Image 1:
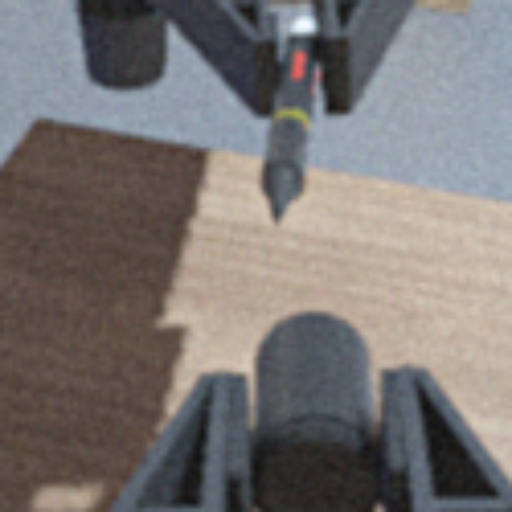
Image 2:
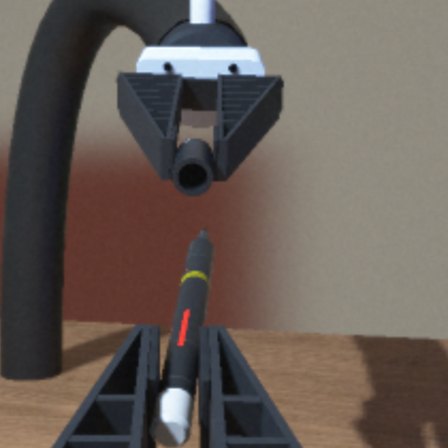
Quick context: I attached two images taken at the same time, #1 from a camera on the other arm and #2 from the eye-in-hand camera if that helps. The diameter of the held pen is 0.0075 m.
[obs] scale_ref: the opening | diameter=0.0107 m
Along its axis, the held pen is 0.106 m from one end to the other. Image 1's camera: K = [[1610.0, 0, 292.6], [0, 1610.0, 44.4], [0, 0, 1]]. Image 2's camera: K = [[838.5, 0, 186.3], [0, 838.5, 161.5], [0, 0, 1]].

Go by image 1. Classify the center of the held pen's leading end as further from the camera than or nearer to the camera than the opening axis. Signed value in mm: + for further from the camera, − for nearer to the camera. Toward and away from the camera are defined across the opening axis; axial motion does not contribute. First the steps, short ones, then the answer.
Image 1: leading end at [276, 223], opening at [313, 364]
Image 2: leading end at [205, 228], opening at [192, 177]
Let g be the gap along the axis, d the offset away from image 1's camera, and s the offset to the right in image 1
s ≈ -5.0 mm
In image 1 it looks 21.4 mm out along the axis: 0.46 g - 0.89 d - 0.02 s = 21.4
In image 2 it looks 15.2 mm out along the axis: 0.3 g + 0.95 d + 0.09 s = 15.2
Solving: g = 48.5 mm, d = 1.1 mm
=> 1.1
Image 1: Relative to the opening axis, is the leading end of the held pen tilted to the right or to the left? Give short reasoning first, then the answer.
Leading end at [276, 223]
50 mm back along its center line: [291, 117]
If it were straight, that would be at [278, 118]
The difference has a component of 13.6 px to the right
At about 5.47 px/mm, that's 13.6 / 5.47 = 2.5 mm
Its rear end leans asin(2.5 / 50) = 3° that way, so its leading end points to the left
=> Left
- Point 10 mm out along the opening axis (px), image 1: [312, 328]
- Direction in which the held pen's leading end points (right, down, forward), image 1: [-0.05, 0.28, -0.96]
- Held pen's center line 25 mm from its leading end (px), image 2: [199, 261]
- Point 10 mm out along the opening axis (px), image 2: [192, 186]
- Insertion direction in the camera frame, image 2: [0.03, -0.28, 0.96]
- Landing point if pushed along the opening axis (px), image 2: [206, 180]
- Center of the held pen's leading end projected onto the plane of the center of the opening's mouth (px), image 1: [273, 373]
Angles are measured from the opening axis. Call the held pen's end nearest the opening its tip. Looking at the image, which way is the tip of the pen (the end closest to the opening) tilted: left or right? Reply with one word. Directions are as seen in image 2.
right
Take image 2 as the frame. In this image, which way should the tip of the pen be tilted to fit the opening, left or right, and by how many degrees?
Left, 3 degrees
